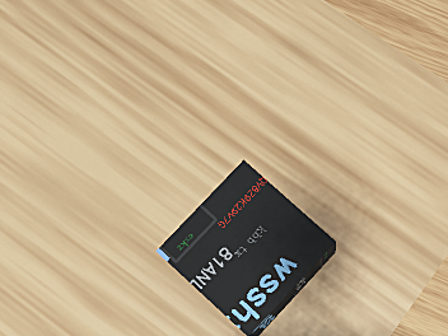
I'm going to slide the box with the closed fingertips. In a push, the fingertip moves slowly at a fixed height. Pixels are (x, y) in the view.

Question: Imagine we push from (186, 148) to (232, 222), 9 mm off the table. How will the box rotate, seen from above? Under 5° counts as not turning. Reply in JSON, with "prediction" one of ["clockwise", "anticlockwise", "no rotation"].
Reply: {"prediction": "no rotation"}

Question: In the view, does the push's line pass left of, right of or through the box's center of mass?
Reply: Through it

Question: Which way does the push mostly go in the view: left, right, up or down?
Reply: down
